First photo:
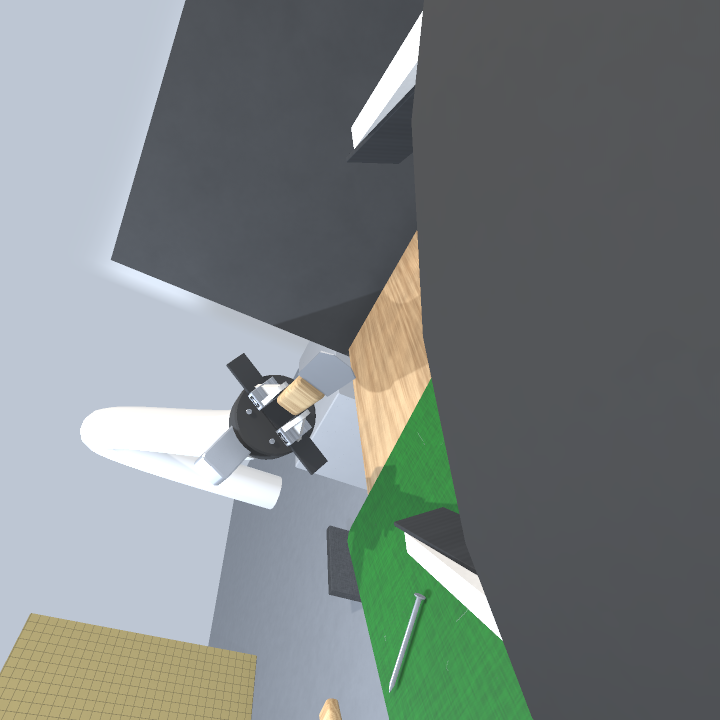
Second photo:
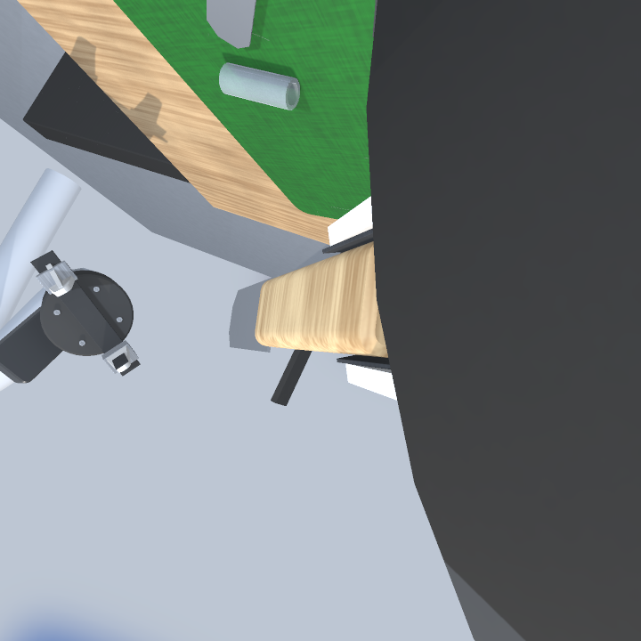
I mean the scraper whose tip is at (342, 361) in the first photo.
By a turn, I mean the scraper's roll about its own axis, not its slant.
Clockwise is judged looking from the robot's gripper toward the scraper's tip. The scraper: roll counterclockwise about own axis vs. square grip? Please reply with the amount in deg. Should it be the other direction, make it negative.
-16.2
